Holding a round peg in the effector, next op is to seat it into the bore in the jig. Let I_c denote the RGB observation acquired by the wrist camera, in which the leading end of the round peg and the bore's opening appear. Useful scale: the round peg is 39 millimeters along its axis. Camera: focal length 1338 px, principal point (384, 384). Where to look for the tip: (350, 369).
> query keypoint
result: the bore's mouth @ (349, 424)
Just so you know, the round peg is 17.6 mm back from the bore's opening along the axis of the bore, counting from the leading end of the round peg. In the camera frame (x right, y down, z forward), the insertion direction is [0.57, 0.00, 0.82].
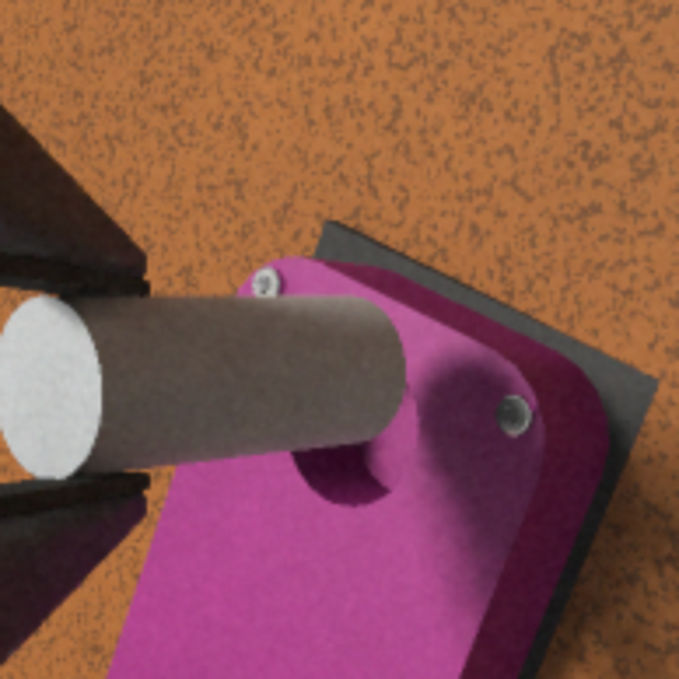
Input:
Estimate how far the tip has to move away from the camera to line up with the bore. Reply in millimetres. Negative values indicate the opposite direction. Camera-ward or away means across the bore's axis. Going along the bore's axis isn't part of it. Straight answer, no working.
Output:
13.3

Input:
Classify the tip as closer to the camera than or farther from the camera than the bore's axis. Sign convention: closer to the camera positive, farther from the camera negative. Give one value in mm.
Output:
13.3

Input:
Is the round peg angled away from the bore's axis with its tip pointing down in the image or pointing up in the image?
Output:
up

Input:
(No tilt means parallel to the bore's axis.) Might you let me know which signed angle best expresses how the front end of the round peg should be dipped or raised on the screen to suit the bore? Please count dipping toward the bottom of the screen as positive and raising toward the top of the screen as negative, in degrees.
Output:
+3°

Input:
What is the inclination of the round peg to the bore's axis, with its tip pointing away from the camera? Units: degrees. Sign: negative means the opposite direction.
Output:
-6

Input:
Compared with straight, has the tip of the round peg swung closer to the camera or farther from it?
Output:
closer
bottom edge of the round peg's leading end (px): (353, 442)
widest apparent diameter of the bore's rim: 164 px
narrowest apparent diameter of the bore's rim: 131 px
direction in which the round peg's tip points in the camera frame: [0.66, -0.05, 0.75]
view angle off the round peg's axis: 43°
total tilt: 7°
